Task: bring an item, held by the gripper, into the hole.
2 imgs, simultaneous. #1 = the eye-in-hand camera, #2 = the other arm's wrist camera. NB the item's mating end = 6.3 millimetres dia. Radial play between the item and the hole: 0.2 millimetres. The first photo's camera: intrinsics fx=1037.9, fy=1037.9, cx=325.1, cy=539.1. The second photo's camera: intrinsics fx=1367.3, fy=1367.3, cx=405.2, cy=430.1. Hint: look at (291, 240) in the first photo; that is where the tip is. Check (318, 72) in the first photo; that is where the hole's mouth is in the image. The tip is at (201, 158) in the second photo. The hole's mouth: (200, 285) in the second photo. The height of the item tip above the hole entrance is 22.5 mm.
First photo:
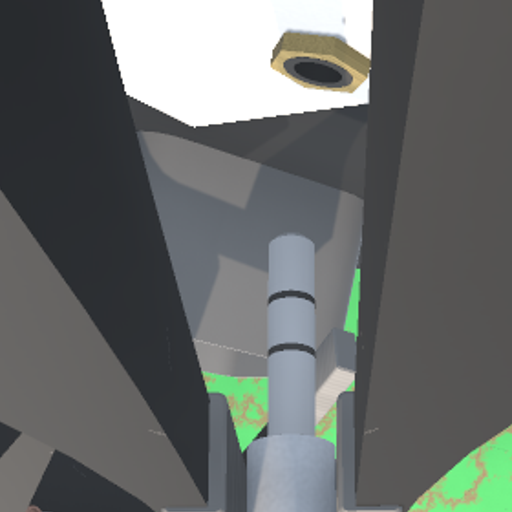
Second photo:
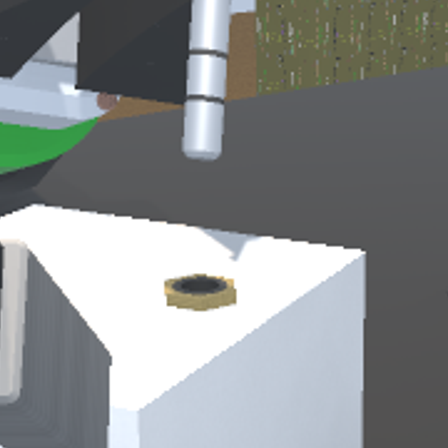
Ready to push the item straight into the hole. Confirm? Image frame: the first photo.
No. Tilt the item's rear end 10° to the left and 18° further from the camera, pivoting on its tip. Shift the item 0.8 mm to the left and 0.8 mm nearer to the camera. Then slide it straight in.
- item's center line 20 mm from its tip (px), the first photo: (291, 377)
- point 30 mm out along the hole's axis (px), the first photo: (275, 292)
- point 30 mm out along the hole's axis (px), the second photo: (194, 113)
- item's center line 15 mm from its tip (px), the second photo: (207, 67)
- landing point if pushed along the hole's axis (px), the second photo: (205, 286)
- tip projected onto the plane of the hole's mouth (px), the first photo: (323, 75)
